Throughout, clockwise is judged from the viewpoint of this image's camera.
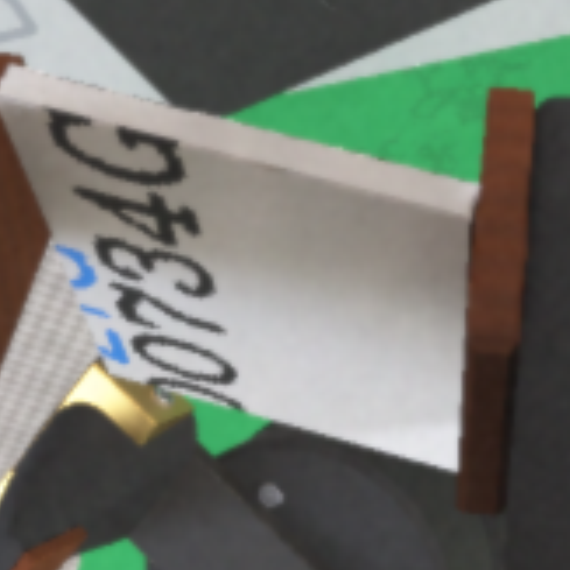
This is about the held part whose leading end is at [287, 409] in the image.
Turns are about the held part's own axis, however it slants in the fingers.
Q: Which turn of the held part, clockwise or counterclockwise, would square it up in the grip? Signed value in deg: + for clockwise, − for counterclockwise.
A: -12

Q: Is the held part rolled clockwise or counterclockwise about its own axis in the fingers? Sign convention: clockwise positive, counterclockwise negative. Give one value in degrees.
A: +12
